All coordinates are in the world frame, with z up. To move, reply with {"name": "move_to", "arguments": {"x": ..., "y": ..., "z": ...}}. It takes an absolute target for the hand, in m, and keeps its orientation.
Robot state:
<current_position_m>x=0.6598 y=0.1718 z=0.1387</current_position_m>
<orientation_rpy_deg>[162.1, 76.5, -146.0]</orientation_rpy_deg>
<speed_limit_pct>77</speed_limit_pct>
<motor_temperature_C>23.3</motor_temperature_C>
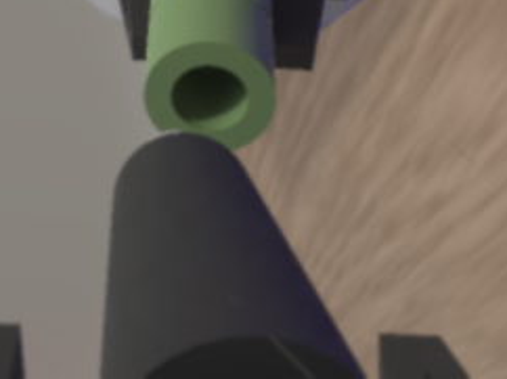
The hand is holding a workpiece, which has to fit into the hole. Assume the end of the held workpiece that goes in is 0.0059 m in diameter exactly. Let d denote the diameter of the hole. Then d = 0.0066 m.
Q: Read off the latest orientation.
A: [162.1, 76.5, -146.0]
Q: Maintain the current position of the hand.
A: {"name": "move_to", "arguments": {"x": 0.6598, "y": 0.1718, "z": 0.1387}}
